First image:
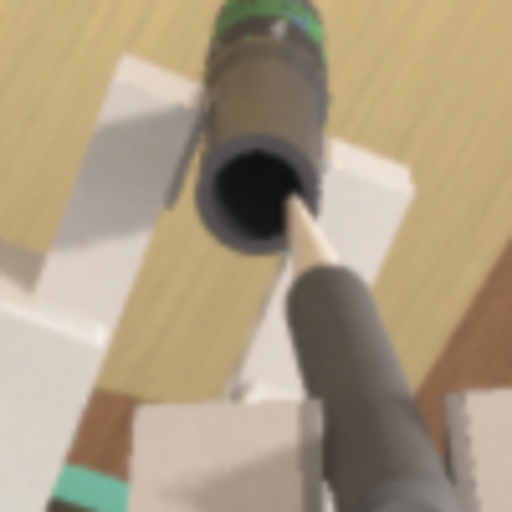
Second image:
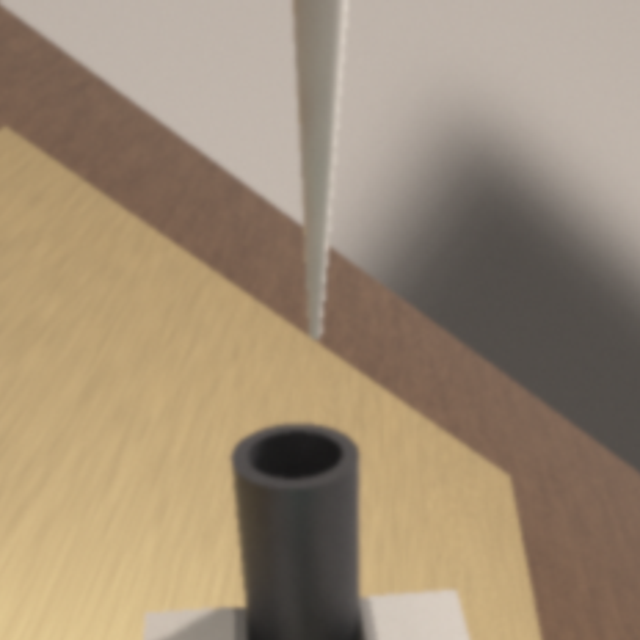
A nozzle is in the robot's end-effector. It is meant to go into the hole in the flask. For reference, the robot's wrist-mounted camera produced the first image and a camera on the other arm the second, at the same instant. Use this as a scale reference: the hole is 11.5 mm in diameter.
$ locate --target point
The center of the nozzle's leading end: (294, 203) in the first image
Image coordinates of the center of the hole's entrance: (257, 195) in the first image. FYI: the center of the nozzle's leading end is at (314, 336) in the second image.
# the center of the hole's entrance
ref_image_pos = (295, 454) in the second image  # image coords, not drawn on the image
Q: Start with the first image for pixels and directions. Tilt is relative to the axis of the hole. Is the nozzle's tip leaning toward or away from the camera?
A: It's leaning away from the camera.

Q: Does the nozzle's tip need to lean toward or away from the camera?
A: It needs to lean toward the camera.

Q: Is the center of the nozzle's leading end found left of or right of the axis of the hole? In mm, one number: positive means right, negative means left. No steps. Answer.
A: 4.3

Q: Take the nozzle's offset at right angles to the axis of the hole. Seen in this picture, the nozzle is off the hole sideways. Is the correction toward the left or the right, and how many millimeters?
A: Toward the left, 4.3 mm

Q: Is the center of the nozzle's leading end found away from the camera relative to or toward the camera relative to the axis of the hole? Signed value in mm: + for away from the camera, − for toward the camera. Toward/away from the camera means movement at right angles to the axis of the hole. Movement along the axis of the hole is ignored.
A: -2.9

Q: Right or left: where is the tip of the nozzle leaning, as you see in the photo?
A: left

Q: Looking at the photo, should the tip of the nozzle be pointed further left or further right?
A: It should be pointed further right.

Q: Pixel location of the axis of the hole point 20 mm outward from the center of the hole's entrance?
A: (254, 245)

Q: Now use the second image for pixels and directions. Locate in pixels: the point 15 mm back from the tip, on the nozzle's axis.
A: (317, 195)

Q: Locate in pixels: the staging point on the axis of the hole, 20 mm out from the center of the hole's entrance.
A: (287, 287)

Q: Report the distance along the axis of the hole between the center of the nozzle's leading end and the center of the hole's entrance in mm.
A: 12.5 mm

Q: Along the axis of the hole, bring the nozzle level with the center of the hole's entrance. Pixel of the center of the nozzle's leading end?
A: (317, 435)

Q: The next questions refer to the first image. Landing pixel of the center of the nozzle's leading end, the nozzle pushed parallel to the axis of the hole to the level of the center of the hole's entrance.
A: (294, 174)

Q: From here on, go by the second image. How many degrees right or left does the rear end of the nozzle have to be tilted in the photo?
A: 3° left.

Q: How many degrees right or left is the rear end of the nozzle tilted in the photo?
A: 3° right.
